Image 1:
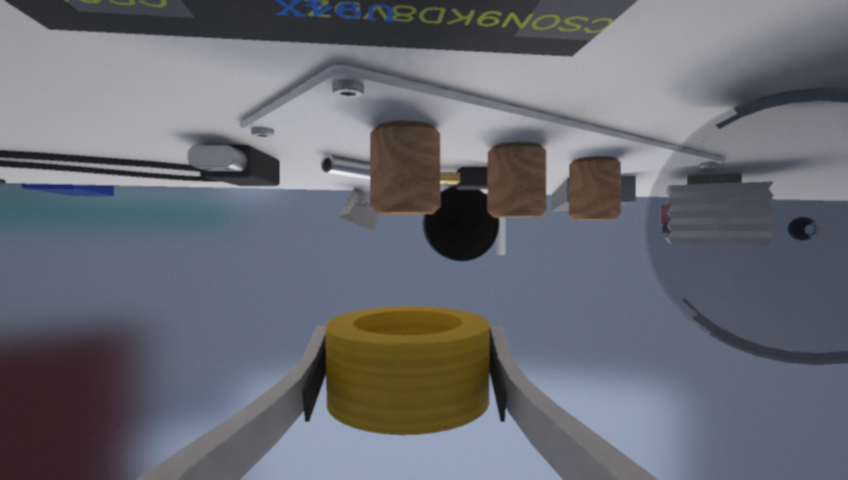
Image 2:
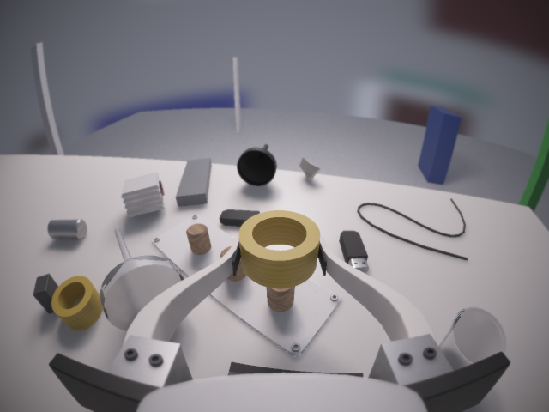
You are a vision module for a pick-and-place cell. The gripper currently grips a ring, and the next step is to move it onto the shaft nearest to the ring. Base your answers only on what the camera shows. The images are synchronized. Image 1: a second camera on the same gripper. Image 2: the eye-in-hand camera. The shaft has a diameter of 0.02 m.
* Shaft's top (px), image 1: (405, 213)
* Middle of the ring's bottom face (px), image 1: (408, 321)
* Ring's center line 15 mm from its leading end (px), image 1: (408, 376)
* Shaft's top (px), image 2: (280, 282)
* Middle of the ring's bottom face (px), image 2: (279, 260)
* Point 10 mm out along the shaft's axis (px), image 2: (280, 273)
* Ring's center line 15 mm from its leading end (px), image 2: (279, 240)
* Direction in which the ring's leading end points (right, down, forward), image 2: [0.00, 0.86, 0.51]
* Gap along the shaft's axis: 29.5 mm
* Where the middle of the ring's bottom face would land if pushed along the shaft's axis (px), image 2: (279, 290)
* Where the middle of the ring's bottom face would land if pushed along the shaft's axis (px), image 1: (408, 212)
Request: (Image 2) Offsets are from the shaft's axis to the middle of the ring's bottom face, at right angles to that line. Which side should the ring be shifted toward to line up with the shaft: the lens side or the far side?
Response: the far side
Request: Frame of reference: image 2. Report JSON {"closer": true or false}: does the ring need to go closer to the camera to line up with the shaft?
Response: {"closer": false}
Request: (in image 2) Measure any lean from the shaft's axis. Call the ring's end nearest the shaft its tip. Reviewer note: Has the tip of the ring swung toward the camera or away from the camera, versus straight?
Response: The tip has swung 2° toward the camera.
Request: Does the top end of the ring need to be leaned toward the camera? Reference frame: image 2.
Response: Yes
